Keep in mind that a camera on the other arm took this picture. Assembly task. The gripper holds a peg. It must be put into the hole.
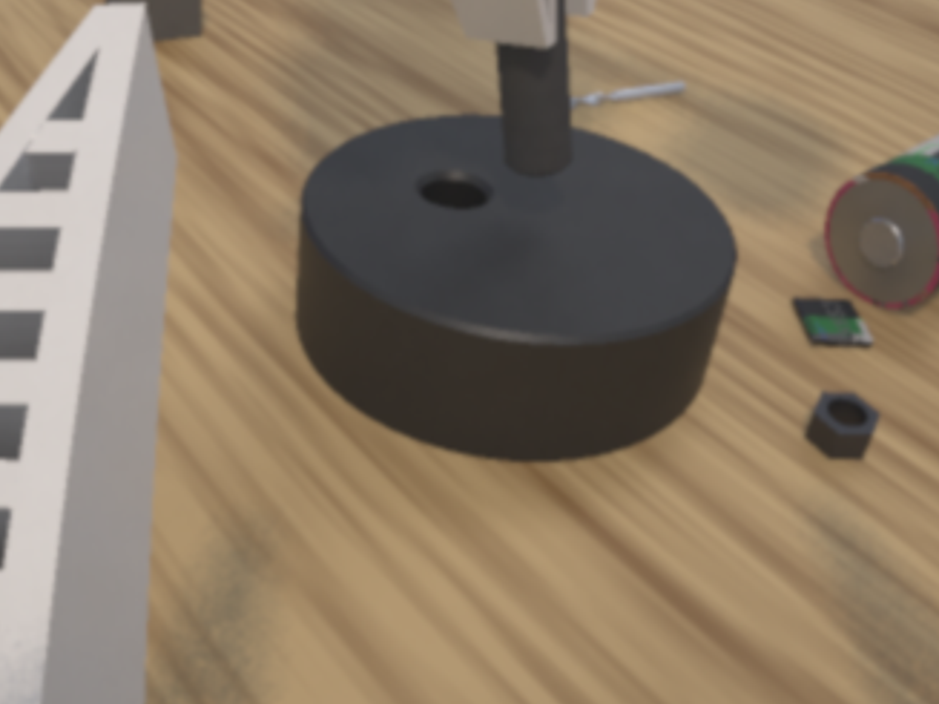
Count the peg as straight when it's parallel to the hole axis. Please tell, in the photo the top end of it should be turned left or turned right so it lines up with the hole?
right
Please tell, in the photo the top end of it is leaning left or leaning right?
left
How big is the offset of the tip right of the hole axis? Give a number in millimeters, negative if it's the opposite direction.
15.6
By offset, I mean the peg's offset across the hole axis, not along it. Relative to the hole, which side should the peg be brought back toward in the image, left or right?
Left
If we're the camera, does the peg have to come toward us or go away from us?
away from us
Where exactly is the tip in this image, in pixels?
(538, 162)
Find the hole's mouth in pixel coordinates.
(454, 189)
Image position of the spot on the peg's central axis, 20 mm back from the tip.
(532, 64)
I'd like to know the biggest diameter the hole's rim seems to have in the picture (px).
67 px
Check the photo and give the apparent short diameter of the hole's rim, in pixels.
32 px
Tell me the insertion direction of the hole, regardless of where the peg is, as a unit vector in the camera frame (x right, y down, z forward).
[-0.07, 0.89, 0.45]
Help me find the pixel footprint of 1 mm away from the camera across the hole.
2.4
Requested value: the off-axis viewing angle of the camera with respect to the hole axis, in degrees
62°
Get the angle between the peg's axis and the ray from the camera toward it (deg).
63°
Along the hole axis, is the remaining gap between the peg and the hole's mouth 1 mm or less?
No
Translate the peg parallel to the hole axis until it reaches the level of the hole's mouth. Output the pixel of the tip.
(530, 217)
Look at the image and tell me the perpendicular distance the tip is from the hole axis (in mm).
17.2 mm
